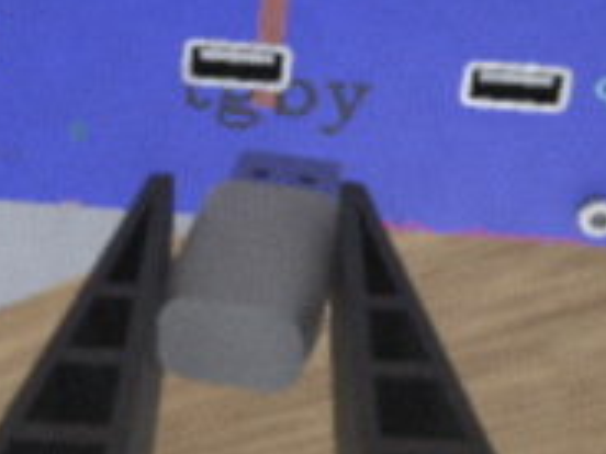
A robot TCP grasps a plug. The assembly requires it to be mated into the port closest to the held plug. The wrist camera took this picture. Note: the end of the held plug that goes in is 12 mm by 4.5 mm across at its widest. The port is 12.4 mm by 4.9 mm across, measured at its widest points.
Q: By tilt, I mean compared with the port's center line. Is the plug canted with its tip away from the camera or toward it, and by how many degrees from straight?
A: Tip away from the camera, 6°
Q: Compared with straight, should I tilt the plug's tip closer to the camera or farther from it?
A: Closer to the camera.
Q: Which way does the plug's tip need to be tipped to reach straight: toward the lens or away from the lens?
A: Toward the lens, by 6°.
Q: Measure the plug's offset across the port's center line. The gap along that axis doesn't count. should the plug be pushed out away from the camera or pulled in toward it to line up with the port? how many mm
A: pulled in toward the camera, 2.9 mm
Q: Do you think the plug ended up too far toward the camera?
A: No
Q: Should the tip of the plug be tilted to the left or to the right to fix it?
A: The tip should be tilted to the left.
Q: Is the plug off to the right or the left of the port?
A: It's off to the right.
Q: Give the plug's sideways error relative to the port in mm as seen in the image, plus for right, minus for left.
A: +7.3 mm
